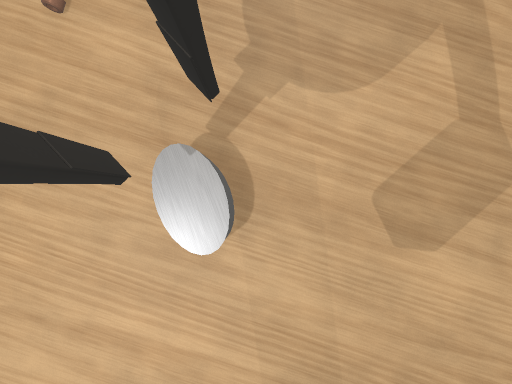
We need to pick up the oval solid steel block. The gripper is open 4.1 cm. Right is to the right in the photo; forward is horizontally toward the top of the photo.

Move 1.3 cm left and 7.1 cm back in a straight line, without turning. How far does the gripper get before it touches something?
All the way
